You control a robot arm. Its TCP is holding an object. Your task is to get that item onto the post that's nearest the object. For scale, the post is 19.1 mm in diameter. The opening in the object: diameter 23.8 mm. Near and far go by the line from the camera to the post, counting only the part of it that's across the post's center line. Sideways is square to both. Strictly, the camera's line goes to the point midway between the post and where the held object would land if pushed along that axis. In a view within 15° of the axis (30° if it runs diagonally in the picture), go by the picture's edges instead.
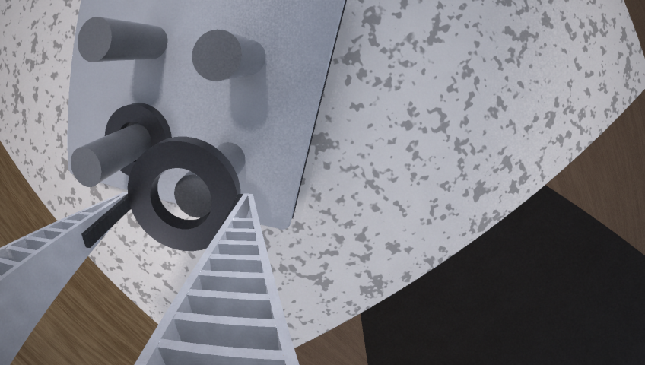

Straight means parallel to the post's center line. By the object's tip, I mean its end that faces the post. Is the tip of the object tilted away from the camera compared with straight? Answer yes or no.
yes
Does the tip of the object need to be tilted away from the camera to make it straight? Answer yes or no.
no
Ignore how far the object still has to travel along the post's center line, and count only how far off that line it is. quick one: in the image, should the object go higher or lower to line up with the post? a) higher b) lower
b
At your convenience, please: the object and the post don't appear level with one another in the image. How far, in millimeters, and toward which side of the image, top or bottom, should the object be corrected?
Toward the bottom, 4 mm
